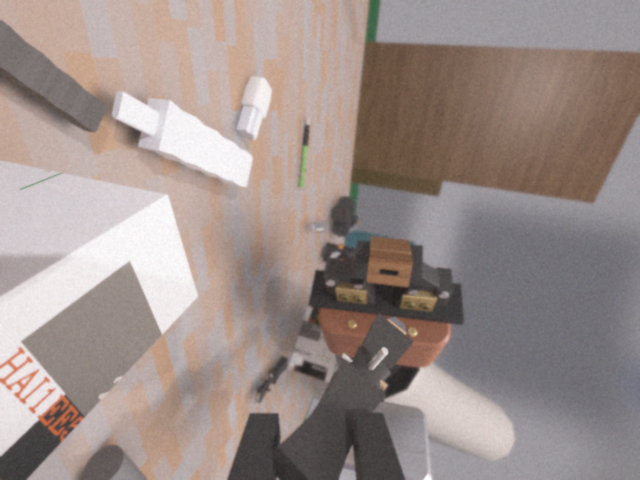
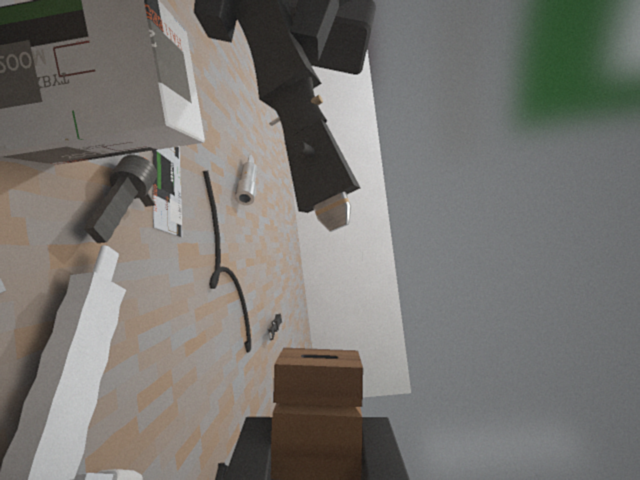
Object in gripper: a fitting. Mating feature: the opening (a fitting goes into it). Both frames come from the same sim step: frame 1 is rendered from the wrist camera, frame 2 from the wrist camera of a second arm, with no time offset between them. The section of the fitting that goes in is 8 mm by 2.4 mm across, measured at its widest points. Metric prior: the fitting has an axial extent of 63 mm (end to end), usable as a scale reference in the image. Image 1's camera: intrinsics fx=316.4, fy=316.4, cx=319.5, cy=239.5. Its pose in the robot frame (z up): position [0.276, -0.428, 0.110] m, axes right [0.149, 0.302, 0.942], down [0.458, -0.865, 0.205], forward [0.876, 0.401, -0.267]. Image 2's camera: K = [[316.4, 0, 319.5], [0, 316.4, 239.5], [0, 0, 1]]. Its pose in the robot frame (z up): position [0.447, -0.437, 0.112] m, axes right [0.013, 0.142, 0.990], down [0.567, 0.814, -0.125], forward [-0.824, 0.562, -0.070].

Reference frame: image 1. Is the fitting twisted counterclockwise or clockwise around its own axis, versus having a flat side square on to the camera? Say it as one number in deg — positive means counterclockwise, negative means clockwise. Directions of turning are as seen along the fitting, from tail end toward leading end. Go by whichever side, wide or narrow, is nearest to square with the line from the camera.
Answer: -6

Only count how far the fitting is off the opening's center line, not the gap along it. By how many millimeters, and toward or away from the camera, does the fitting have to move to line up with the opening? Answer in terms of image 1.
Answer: 3.4 mm toward the camera.

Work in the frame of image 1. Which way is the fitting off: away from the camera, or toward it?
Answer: away

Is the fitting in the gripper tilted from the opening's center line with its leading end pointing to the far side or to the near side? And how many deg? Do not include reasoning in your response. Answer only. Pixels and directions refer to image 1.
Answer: 9° to the far side

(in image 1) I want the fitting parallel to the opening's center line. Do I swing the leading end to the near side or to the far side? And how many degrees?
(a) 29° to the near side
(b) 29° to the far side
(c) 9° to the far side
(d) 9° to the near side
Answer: d

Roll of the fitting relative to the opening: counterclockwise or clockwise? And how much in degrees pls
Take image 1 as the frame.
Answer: 24° clockwise

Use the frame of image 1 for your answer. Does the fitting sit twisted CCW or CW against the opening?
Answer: It sits twisted 24° CW.

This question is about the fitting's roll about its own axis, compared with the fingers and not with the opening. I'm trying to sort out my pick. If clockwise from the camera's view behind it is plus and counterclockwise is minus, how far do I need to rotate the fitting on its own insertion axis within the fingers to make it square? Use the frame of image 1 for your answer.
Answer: -28°

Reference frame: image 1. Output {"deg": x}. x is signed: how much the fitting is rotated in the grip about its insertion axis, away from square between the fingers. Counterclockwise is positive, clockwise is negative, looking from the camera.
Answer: {"deg": -28}

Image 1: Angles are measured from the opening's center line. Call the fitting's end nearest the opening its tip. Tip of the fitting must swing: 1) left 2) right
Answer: 1

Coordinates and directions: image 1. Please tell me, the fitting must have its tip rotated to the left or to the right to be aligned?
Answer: To the left.

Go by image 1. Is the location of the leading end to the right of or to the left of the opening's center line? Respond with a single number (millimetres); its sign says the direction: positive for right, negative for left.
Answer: 3.0

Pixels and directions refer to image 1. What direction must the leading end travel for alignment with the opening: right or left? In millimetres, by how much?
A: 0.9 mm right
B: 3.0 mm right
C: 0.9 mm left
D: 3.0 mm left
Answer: D
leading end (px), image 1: x=398, y=321
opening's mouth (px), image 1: x=389, y=272
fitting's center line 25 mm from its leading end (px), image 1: x=371, y=364
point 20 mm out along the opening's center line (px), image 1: x=389, y=299
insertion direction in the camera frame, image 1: [0.18, -0.42, 0.89]
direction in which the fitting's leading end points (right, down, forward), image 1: [0.51, -0.27, 0.81]
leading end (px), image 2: x=339, y=228
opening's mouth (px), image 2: x=319, y=356
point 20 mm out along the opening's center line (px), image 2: x=322, y=265
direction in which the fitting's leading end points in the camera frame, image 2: [0.32, 0.93, -0.16]
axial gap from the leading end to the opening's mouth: 28.1 mm
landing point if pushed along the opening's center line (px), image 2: x=335, y=361
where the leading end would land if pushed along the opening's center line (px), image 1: x=396, y=279
